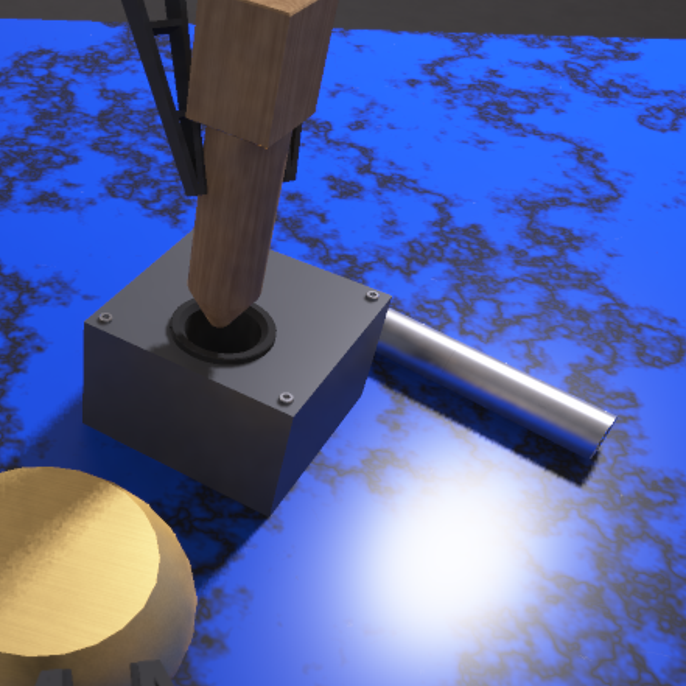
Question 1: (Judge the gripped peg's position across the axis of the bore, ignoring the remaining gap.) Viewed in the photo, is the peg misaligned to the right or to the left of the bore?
Left

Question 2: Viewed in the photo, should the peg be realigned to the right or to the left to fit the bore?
Right

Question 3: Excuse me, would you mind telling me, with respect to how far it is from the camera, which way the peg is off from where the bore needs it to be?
Too near the camera
